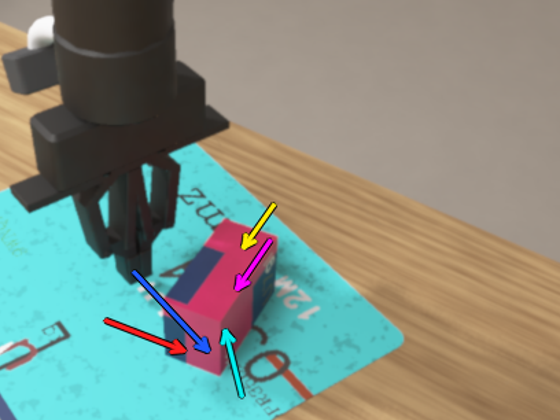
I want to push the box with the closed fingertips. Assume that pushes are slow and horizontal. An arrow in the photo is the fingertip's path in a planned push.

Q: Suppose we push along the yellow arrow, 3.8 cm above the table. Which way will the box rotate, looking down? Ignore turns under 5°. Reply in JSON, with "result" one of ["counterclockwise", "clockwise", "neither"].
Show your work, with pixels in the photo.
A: The push goes from (273, 204) to (244, 247).
In the photo, it goes mostly down.
The center of mass is at (222, 295). Projected to the push's height, it's at (222, 276).
The push's line passes through the center of mass.
Pushing down, through the center of mass, slides it with almost no turn.
Answer: {"result": "neither"}
